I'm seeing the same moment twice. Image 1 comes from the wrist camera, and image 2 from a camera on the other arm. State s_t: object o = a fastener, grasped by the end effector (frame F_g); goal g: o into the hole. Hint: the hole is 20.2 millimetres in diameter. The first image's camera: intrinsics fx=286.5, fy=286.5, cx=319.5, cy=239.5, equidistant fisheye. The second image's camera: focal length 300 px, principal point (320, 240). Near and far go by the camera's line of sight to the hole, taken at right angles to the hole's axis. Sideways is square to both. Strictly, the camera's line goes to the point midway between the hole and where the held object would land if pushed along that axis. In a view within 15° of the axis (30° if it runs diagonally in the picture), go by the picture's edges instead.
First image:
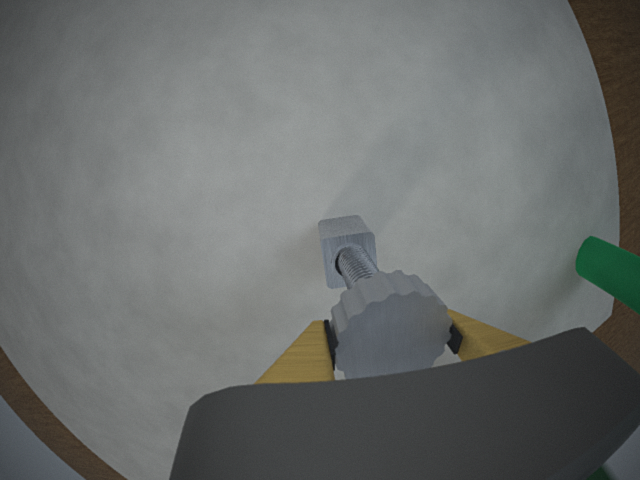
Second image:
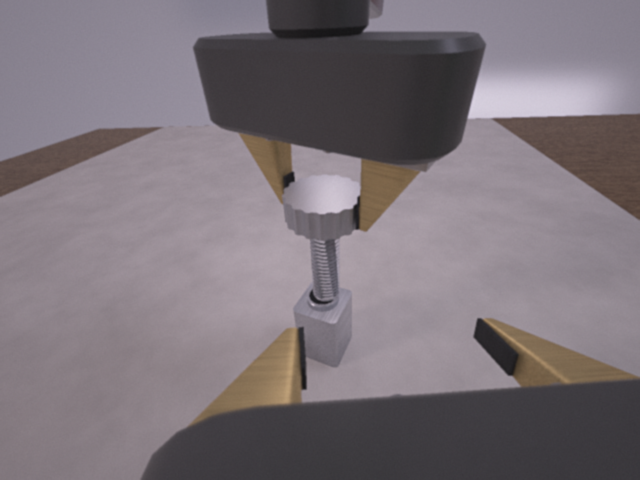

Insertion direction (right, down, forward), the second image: [0.06, 0.83, 0.55]
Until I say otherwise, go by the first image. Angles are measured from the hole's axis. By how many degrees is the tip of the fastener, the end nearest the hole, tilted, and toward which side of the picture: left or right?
2.2° to the left
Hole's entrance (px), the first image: (350, 263)
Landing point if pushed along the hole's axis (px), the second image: (326, 293)
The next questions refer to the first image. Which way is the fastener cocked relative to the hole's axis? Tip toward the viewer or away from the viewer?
Toward
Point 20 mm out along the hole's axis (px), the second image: (321, 274)
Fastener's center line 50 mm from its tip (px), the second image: (324, 238)
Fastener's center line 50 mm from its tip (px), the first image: (373, 300)
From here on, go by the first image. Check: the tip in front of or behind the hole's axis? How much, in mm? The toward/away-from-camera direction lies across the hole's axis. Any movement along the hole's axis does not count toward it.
In front, 2.3 mm
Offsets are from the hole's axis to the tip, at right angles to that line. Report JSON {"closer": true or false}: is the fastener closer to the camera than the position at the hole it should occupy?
{"closer": true}
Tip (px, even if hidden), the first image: (353, 259)
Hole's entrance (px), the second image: (322, 294)
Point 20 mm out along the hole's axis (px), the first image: (355, 276)
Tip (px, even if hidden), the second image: (326, 292)
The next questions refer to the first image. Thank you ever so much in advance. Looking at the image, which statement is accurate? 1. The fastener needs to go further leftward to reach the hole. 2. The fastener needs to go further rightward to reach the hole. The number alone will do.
1
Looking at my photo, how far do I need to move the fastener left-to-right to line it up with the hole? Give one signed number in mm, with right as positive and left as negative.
-2.4 mm
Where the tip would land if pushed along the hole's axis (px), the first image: (352, 258)
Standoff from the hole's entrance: 0.7 mm
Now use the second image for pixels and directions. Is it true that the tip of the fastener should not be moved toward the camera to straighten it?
No
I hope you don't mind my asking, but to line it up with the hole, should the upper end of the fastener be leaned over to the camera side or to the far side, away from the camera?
Far side
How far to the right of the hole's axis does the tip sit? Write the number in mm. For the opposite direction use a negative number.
+2.9
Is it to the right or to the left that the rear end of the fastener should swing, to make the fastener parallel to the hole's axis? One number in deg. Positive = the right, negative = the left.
-1.4
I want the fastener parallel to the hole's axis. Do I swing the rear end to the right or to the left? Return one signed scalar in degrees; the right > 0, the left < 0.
-1.4
